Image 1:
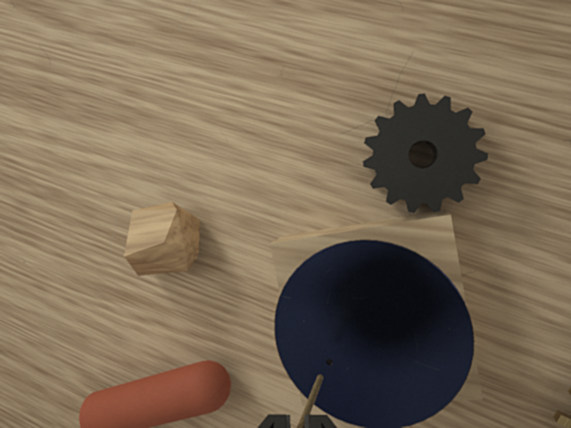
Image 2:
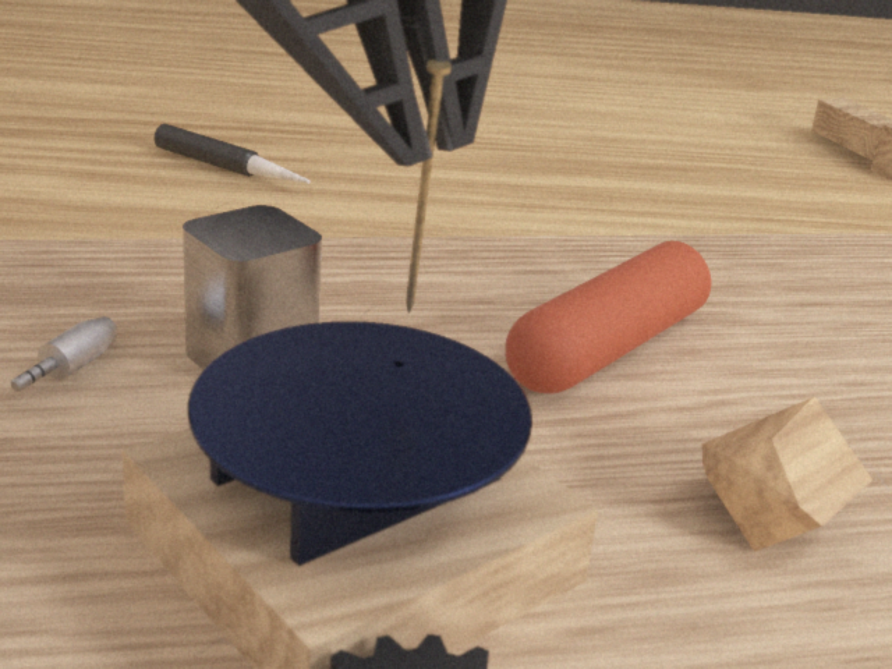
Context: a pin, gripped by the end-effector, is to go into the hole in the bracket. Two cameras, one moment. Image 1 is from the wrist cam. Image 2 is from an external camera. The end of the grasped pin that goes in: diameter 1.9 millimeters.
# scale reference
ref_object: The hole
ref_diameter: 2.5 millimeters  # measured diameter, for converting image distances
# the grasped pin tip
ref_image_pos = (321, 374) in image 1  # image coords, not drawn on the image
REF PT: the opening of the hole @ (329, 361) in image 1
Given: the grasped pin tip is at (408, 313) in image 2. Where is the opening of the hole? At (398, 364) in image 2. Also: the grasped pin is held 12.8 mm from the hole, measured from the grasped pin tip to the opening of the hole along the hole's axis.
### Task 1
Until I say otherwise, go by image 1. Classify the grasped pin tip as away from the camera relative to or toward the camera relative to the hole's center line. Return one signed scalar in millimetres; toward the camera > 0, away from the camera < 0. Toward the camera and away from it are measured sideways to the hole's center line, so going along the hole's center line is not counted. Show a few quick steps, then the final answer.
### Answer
Image 1: tip at (321, 374), hole at (329, 361)
Image 2: tip at (408, 313), hole at (398, 364)
Let g be the gap along the axis, d the offset away from image 1's camera, and s the offset to the right in image 1
s ≈ -1.1 mm
In image 1 it looks 4.7 mm out along the axis: 0.47 g + 0.88 d + 0.01 s = 4.7
In image 2 it looks 10.5 mm out along the axis: 0.86 g + 0.49 d - 0.09 s = 10.5
Solving: g = 13.0 mm, d = -1.6 mm
So: 1.6
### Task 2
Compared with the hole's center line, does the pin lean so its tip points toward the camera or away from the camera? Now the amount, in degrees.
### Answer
10° away
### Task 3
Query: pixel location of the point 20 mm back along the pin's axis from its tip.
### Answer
(311, 398)
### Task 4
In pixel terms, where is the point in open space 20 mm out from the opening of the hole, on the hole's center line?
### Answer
(318, 391)
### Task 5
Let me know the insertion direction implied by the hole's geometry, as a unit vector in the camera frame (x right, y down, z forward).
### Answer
[0.27, -0.11, 0.96]
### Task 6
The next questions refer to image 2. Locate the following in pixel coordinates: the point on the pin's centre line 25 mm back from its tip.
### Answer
(421, 209)
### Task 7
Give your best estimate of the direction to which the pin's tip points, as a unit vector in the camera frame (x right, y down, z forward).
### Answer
[-0.12, 0.78, 0.62]
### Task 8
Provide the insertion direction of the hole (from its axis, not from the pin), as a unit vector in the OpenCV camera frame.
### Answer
[-0.08, 0.87, 0.48]
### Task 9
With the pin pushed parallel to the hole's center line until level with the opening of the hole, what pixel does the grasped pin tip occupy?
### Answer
(404, 367)
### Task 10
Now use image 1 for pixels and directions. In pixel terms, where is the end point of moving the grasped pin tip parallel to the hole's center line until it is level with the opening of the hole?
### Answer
(327, 357)
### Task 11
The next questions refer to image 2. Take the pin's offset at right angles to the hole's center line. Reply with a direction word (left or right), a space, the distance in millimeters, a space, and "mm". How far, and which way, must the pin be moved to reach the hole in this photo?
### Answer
left 1.3 mm
